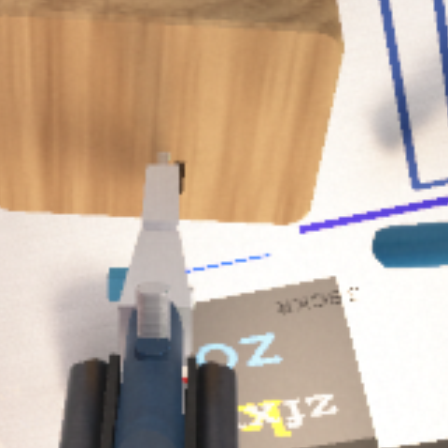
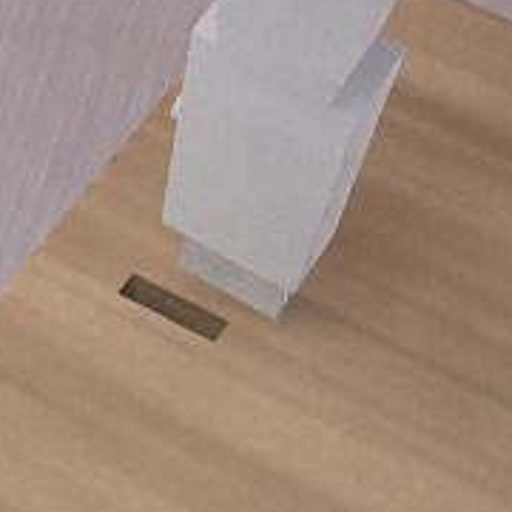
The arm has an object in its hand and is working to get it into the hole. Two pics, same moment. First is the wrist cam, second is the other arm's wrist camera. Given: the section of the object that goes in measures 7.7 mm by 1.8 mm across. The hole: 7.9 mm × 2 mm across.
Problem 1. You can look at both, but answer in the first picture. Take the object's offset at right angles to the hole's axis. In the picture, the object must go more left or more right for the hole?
More right

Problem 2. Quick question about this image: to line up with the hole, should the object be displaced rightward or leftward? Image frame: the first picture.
It should be displaced rightward.

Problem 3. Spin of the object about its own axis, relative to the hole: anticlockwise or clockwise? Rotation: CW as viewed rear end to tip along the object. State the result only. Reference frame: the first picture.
anticlockwise

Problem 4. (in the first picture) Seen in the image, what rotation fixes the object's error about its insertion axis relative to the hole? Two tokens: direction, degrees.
clockwise 3

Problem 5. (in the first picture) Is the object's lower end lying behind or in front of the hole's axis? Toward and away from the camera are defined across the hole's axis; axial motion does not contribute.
in front

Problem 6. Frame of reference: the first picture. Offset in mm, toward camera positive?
3 mm

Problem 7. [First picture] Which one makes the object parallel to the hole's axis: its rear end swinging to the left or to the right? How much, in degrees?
1 deg right

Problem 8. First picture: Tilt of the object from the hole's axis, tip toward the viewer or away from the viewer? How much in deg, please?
9 deg away

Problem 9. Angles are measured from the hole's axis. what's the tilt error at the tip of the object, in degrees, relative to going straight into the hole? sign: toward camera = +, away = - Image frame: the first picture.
-9°
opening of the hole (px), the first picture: (178, 177)
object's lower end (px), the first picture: (163, 169)
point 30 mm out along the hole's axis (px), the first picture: (178, 295)
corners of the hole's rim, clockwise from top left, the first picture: (174, 161), (185, 161), (182, 194), (171, 193)
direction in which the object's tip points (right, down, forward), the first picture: [0.04, -0.64, 0.77]
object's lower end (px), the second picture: (232, 284)
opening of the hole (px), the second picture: (173, 307)
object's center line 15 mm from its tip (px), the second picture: (270, 147)
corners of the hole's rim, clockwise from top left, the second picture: (133, 272), (230, 321), (214, 342), (117, 293)
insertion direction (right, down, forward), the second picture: [0.03, 0.48, 0.88]
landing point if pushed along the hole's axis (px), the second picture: (232, 296)
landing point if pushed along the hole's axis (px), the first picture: (163, 164)

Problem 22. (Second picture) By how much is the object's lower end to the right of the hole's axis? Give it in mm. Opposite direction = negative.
+4

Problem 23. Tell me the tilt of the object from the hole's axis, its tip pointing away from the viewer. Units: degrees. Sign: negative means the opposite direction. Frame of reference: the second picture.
+4

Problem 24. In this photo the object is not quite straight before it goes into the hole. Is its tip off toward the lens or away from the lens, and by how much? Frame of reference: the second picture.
Away from the lens, 4°

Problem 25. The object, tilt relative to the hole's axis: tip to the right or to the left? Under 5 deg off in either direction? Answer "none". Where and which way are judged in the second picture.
left

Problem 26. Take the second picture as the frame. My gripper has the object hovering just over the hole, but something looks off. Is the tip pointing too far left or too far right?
Too far left.
